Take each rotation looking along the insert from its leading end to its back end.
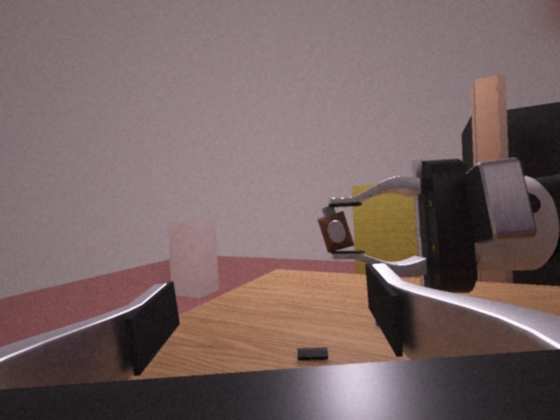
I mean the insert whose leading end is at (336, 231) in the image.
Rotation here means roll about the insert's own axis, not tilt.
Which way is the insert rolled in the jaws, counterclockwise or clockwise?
counterclockwise
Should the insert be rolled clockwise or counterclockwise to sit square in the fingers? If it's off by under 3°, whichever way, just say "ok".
clockwise
